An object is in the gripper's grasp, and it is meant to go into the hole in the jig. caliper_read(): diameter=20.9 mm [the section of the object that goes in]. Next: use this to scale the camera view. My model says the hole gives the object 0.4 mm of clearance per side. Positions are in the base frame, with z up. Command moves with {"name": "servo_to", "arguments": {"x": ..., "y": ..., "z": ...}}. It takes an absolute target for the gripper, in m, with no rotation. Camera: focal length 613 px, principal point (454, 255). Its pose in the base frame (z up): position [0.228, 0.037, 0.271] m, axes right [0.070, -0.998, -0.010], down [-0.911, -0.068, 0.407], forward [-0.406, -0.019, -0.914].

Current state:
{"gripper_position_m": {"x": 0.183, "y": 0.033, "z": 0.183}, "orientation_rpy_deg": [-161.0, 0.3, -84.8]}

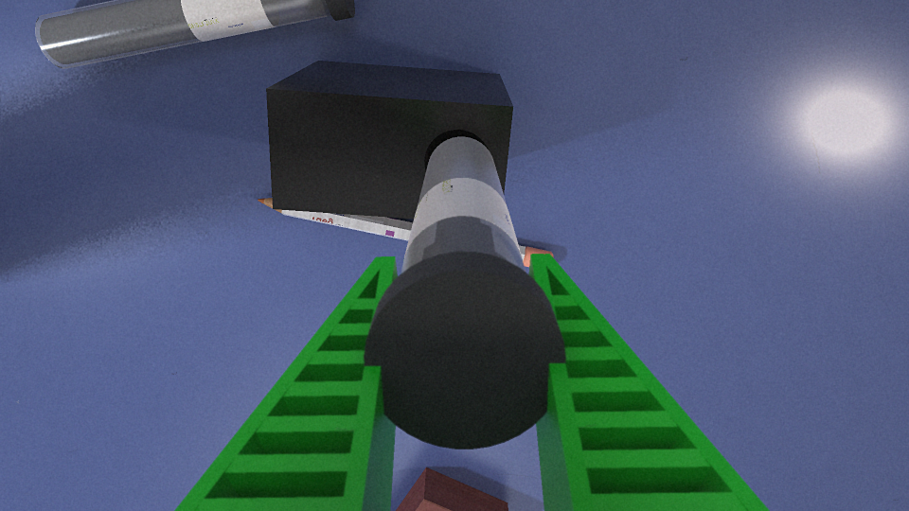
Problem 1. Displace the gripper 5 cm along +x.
{"name": "servo_to", "arguments": {"x": 0.233, "y": 0.033, "z": 0.183}}
